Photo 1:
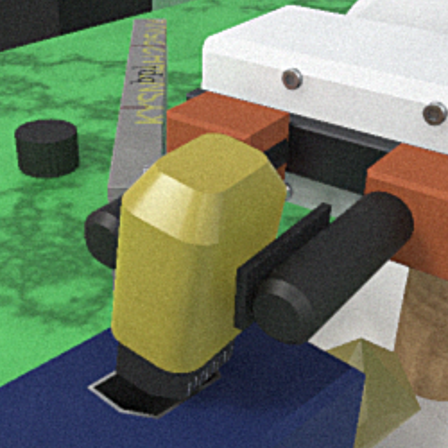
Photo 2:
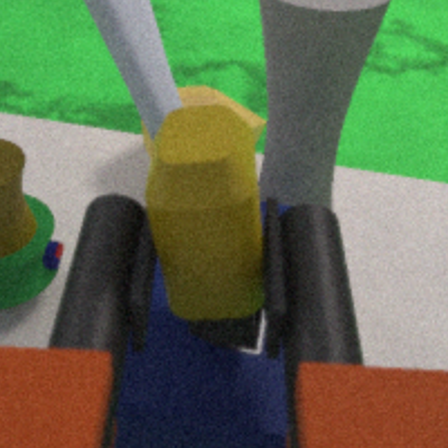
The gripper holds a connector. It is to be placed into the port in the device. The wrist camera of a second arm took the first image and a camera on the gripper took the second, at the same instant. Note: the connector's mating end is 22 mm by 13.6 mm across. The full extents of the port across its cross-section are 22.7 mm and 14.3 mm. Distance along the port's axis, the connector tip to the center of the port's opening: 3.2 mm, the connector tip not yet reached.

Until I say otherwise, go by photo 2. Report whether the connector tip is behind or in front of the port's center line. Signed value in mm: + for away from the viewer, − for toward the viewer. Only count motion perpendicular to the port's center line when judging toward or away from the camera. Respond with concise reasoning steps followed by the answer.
Photo 2: tip at (223, 304), port at (231, 304)
Photo 1: tip at (179, 360), port at (162, 377)
Let g be the gap along the axis, d the offset away from photo 2's camera, and s the offset to the right in photo 2
s ≈ -1.9 mm
In photo 2 it looks -0.2 mm out along the axis: 0.67 g + 0.74 d + 0.01 s = -0.2
In photo 1 it looks 3.2 mm out along the axis: 0.76 g - 0.49 d + 0.43 s = 3.2
Solving: g = 3.2 mm, d = -3.2 mm
=> -3.2
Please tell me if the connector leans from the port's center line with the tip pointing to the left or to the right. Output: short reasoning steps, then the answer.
Tip at (223, 304)
30 mm back along its center line: (206, 196)
If it were straight, that would be at (230, 196)
The difference has a component of 24.0 px to the left
At about 5.36 px/mm, that's 24.0 / 5.36 = 4.5 mm
Its top leans asin(4.5 / 30) = 9° that way, so its tip points to the right
=> Right
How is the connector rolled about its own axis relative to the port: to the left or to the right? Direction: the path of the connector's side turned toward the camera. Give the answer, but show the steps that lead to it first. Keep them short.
Across its tip, its midline runs from (191, 306) to (254, 303)
Matched to the port, that would run from (192, 302) to (254, 307)
So it's rolled about 9° to the right
=> Right
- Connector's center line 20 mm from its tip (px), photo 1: (193, 280)
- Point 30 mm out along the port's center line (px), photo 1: (159, 244)
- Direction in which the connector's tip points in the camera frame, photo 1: [-0.13, 0.77, 0.62]
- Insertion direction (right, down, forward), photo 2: [-0.03, 0.78, 0.63]
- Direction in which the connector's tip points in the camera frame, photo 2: [0.12, 0.78, 0.62]
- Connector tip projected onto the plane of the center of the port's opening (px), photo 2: (222, 314)
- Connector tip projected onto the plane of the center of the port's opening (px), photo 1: (179, 373)
